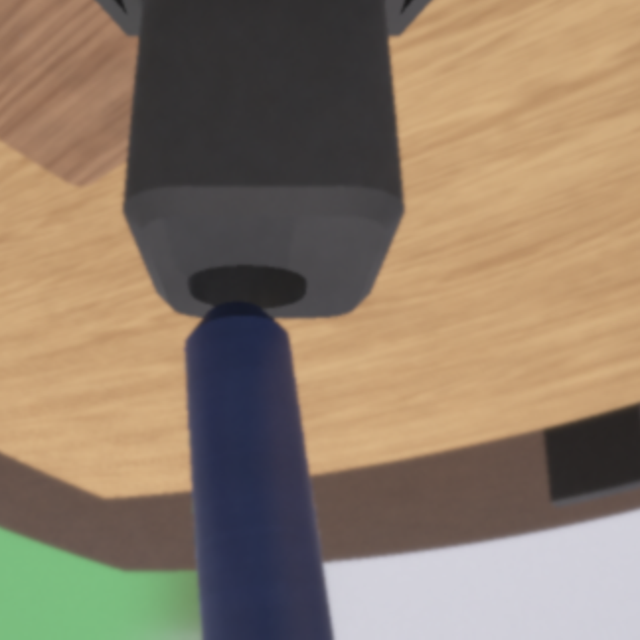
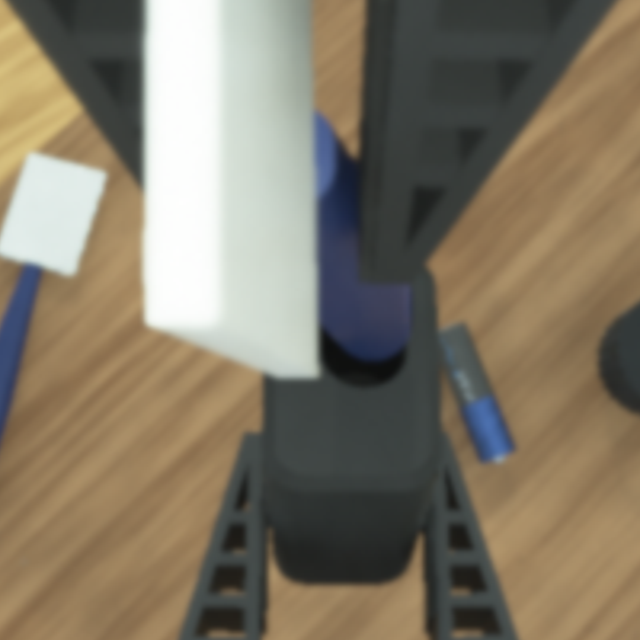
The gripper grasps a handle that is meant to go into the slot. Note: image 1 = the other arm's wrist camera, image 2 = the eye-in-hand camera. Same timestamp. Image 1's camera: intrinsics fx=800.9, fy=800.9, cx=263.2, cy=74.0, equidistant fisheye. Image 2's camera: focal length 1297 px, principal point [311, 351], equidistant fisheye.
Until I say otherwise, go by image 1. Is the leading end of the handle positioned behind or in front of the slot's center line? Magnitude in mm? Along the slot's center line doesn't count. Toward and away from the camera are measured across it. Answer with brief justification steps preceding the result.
Image 1: leading end at [235, 324], slot at [247, 289]
Image 2: leading end at [374, 309], slot at [363, 334]
Let g be the gap along the axis, d the offset away from image 1's camera, and s the offset to the right in image 1
s ≈ -1.3 mm
In image 1 it looks 4.0 mm out along the axis: 0.96 g + 0.29 d = 4.0
In image 2 it looks 3.7 mm out along the axis: 0.41 g + 0.91 d - 0.06 s = 3.7
Solving: g = 3.4 mm, d = 2.4 mm
So: behind, 2.4 mm
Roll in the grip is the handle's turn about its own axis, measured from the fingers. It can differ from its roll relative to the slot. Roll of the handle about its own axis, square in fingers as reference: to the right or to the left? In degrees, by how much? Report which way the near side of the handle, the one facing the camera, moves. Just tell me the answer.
left, 1 degree
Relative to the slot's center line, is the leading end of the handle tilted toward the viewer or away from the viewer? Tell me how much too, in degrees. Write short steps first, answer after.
If it were straight, the handle would be seen about 76° from end-on
It's seen about 56° from end-on
Its rear end leans 76 - 56 = 20° toward the viewer, so its leading end points away from the viewer
So: away, 20 degrees
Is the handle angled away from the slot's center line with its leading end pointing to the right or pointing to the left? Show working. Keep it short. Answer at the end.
Leading end at [235, 324]
30 mm back along its center line: [261, 585]
If it were straight, that would be at [232, 595]
The difference has a component of 28.1 px to the right
At about 10.39 px/mm, that's 28.1 / 10.39 = 2.7 mm
Its rear end leans asin(2.7 / 30) = 5° that way, so its leading end points to the left
So: left
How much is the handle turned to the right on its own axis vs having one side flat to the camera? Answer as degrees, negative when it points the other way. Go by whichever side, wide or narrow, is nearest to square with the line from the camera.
0
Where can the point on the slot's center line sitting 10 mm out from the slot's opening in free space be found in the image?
[246, 377]
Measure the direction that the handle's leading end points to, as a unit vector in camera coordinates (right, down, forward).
[-0.10, -0.61, 0.78]
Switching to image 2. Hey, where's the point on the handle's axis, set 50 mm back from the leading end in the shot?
[349, 261]
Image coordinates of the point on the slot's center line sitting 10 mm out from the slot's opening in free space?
[366, 304]
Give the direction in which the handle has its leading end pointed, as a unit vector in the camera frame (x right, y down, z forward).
[0.10, 0.07, 0.99]
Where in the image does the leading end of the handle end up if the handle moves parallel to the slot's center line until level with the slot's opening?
[372, 319]
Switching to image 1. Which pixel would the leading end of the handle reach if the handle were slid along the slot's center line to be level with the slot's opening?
[235, 295]
